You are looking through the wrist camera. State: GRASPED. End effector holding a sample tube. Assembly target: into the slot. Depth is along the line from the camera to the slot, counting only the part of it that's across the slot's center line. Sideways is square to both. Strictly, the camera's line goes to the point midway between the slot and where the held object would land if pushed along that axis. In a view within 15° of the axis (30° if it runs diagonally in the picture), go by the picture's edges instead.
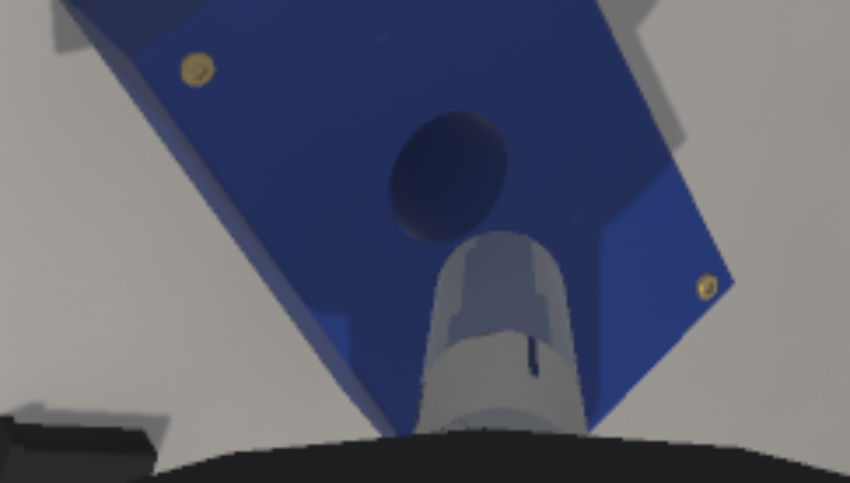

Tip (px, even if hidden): [500, 292]
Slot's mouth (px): [449, 177]
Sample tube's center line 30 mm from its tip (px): [500, 391]
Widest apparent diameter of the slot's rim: 139 px
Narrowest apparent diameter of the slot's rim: 108 px
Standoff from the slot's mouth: 17 mm
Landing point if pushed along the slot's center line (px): [434, 239]
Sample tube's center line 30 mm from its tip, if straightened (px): [650, 413]
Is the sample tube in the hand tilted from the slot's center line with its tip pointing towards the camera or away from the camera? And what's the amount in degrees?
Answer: Away, 31°
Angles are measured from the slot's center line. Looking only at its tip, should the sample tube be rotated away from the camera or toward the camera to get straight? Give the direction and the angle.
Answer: Toward the camera, 31°
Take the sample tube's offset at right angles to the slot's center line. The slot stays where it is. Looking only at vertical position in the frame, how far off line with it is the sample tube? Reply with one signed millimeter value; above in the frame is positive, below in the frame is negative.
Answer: -8 mm
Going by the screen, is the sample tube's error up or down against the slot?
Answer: The error is down on the screen.
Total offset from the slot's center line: 9 mm
